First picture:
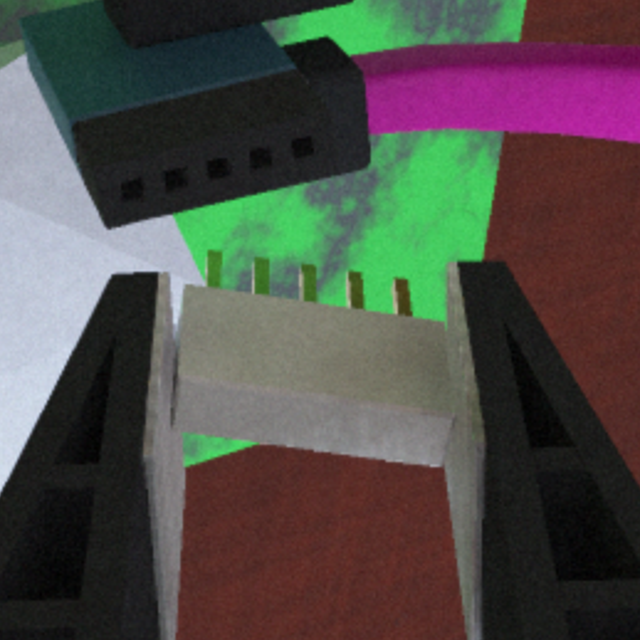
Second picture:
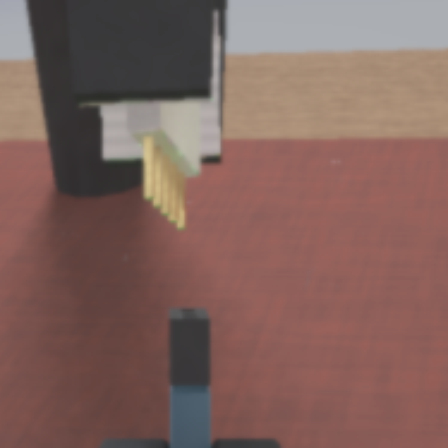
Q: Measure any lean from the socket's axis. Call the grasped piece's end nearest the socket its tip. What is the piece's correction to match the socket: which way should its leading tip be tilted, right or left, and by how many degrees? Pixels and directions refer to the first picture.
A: Left, 16 degrees
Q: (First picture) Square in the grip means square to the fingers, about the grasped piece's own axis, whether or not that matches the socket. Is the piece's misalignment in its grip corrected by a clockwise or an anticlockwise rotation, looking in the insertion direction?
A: Anticlockwise
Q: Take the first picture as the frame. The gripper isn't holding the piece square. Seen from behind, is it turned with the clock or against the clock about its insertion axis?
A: It's turned with the clock.
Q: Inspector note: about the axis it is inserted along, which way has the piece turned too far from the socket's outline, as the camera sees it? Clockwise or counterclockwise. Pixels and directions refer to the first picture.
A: clockwise
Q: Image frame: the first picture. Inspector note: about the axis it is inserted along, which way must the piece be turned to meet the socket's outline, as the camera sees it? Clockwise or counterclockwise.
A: counterclockwise
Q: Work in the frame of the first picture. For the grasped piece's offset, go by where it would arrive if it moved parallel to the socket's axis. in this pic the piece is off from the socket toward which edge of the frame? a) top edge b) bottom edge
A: b
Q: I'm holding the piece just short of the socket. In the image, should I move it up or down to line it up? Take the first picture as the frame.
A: up
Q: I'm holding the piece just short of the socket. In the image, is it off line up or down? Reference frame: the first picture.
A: down
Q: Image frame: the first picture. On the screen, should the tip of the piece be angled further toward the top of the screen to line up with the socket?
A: No
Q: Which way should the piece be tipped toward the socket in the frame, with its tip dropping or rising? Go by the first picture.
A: dropping
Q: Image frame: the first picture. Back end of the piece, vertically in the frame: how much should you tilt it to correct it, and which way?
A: 2°, up
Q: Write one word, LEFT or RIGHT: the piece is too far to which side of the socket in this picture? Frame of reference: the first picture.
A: RIGHT
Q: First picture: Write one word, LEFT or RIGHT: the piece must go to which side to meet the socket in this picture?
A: LEFT
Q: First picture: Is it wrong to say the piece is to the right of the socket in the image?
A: No
